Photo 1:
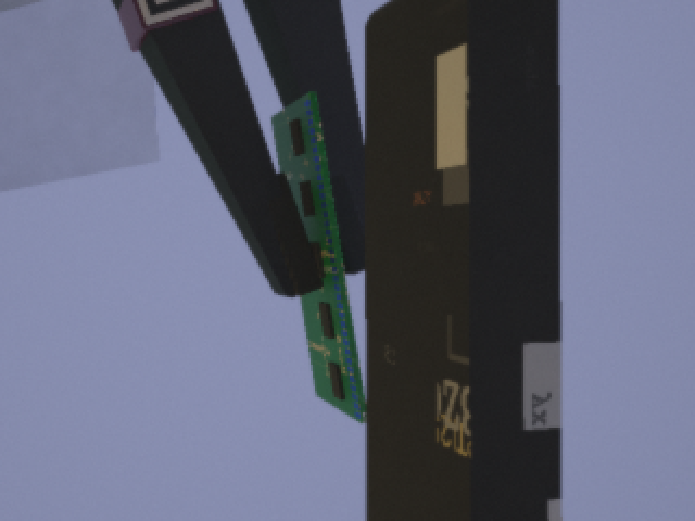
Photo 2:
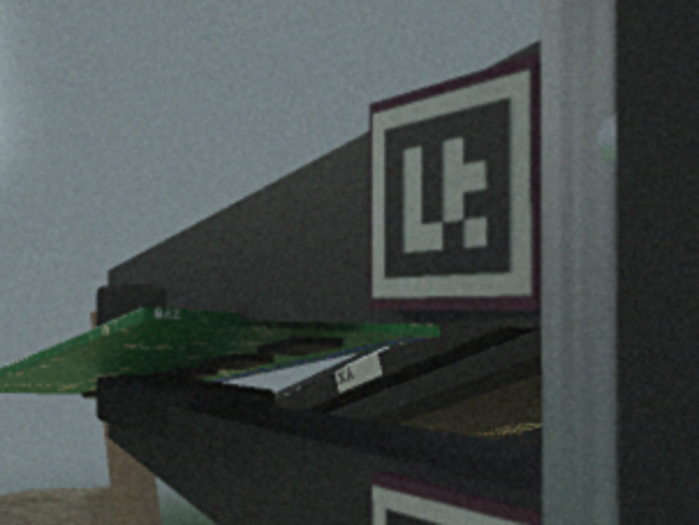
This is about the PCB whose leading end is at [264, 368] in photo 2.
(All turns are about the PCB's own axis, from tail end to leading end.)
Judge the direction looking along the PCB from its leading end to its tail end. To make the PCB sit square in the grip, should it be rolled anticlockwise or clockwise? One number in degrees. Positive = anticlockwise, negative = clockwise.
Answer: 11
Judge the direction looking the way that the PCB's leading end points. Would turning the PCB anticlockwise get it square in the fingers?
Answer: No
